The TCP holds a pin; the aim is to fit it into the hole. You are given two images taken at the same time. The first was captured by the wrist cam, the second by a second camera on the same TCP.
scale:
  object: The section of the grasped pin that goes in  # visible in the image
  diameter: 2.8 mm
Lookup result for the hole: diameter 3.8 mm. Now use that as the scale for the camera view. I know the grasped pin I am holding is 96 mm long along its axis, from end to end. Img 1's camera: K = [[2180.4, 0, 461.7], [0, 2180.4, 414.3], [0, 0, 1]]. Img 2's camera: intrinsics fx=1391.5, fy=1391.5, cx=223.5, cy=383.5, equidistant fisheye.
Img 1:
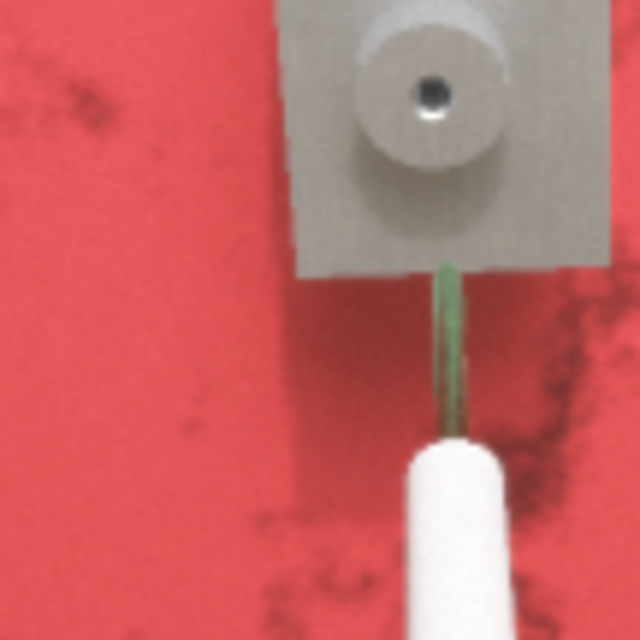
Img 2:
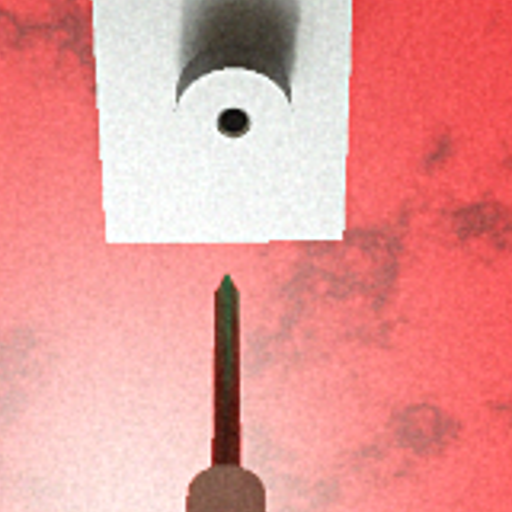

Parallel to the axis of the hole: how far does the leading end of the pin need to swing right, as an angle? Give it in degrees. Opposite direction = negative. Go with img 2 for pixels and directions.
0

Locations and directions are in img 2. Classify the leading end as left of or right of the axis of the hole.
Left

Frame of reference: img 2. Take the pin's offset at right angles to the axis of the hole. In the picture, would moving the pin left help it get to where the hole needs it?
No
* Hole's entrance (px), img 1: (432, 97)
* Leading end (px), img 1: (446, 261)
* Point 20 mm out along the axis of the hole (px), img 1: (434, 176)
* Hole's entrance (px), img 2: (233, 122)
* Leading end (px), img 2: (227, 274)
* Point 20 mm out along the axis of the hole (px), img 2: (234, 194)
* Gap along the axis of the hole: 38.3 mm
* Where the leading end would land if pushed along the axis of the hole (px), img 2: (226, 122)
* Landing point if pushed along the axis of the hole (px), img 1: (441, 97)
